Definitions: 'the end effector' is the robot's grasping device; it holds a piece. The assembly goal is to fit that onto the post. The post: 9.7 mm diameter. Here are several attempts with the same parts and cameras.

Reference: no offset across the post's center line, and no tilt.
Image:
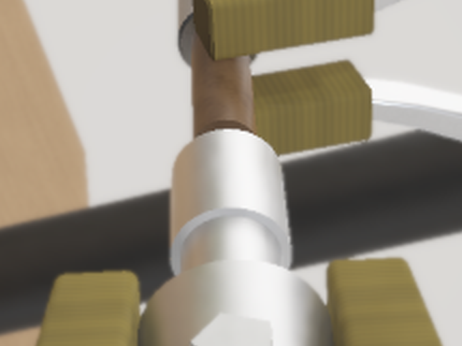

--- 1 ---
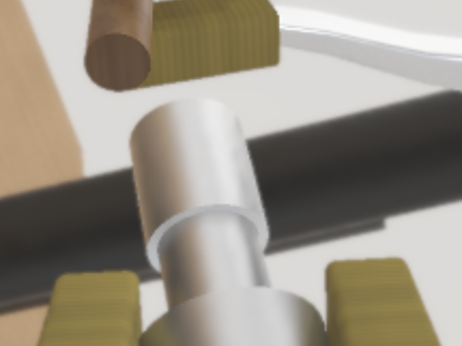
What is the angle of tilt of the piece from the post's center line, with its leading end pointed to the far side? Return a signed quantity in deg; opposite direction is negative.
-14.4
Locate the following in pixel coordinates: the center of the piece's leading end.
(185, 137)
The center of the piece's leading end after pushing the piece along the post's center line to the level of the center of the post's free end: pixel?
(185, 89)
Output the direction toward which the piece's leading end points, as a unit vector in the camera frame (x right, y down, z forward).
[-0.18, -0.73, 0.65]

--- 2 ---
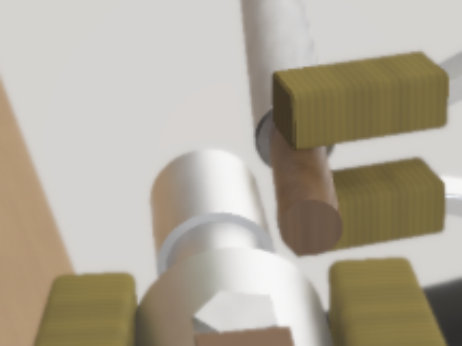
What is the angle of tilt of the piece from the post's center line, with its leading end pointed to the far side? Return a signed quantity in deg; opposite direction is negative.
-1.4
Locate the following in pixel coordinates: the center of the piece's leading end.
(204, 197)
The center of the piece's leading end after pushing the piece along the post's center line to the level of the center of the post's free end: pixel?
(204, 177)
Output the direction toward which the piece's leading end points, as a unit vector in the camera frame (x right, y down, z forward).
[-0.11, -0.43, 0.89]

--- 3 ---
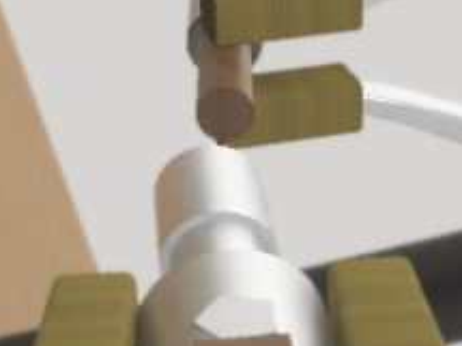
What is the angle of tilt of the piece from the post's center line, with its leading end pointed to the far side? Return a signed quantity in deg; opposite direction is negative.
-1.8
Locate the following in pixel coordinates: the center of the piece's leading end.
(208, 193)
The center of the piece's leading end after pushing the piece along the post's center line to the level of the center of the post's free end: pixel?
(210, 115)
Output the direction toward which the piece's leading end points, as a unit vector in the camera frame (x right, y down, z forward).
[-0.09, -0.46, 0.88]

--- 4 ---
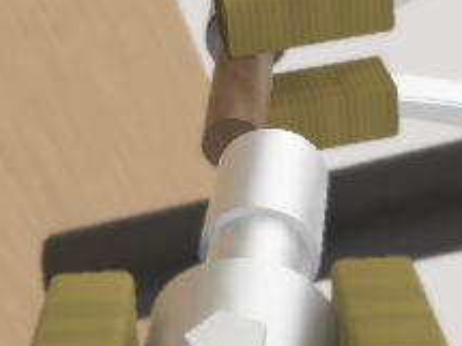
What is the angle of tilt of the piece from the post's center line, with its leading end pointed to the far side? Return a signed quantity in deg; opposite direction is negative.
+0.1
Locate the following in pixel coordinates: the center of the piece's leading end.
(272, 174)
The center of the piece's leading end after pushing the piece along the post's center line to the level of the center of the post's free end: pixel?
(274, 144)
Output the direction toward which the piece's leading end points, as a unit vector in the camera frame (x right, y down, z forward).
[0.12, -0.54, 0.83]

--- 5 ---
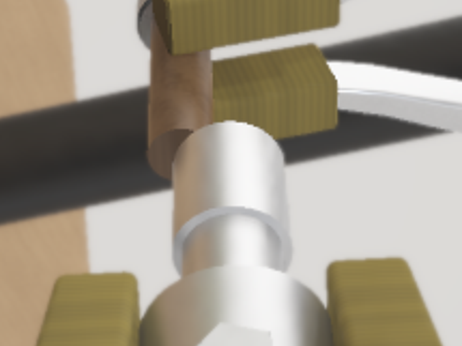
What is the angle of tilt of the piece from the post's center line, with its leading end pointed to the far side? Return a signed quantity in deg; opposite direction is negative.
+3.5
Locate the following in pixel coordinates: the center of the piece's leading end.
(228, 166)
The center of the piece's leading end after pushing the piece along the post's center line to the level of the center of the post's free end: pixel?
(228, 156)
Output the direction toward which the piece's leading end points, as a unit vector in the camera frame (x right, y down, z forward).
[-0.03, -0.59, 0.81]
